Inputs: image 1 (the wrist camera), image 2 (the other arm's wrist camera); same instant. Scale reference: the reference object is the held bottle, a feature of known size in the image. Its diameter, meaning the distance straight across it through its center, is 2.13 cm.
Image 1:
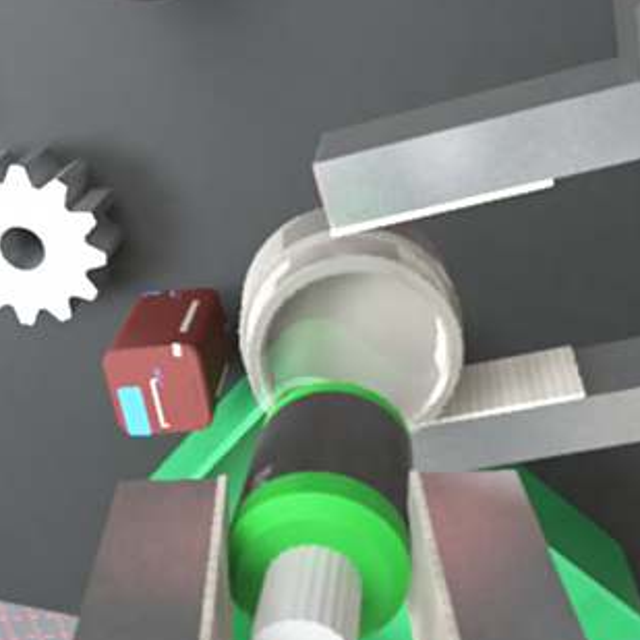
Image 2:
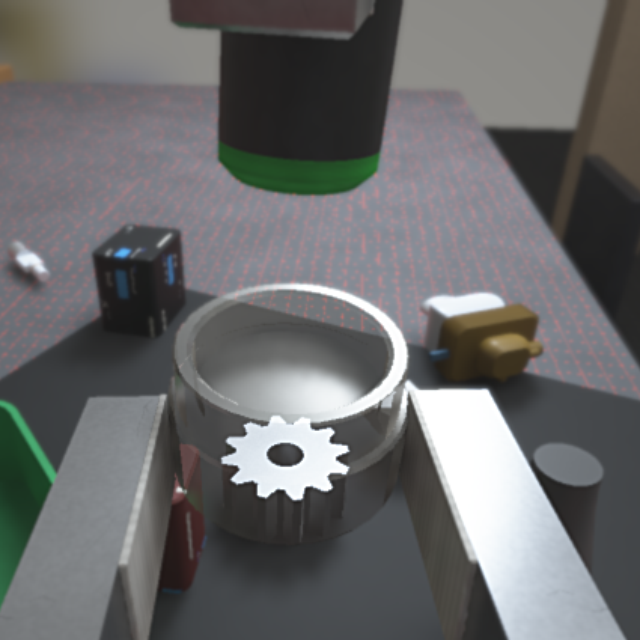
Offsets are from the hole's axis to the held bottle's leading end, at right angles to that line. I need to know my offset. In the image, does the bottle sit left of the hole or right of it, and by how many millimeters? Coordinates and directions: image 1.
Left of it, 4.5 mm

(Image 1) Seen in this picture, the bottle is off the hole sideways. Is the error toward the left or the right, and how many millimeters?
Toward the left, 4.5 mm

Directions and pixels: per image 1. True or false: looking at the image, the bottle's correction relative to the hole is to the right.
True

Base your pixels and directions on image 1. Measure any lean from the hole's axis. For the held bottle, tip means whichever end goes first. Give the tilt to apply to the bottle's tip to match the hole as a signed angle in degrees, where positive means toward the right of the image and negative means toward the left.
-8°

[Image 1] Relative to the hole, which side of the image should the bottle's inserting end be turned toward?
Left

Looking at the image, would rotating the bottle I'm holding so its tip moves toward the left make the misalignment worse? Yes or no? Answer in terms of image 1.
No

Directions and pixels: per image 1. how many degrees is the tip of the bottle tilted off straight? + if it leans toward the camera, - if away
-2°
